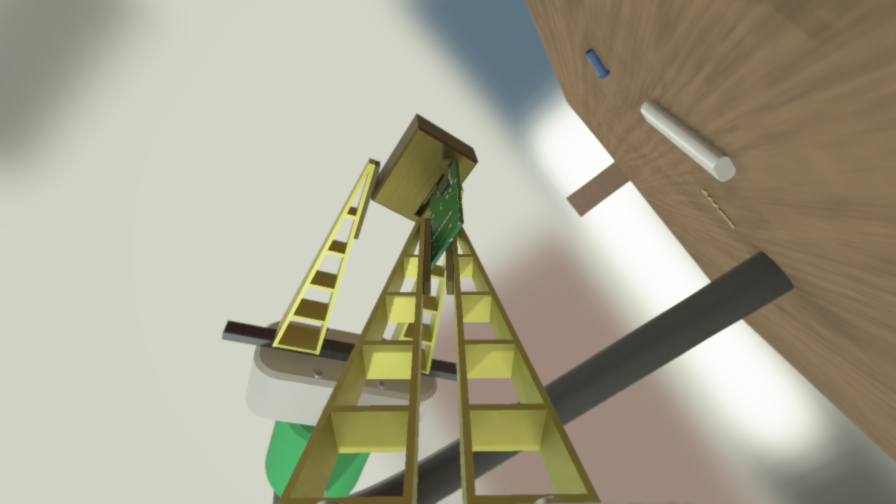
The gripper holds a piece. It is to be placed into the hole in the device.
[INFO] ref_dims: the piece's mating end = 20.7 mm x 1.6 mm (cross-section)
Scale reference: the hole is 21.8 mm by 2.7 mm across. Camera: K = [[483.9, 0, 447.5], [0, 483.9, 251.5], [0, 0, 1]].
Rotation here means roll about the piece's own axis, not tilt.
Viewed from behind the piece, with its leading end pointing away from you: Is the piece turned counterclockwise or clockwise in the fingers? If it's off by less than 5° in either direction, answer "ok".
Clockwise
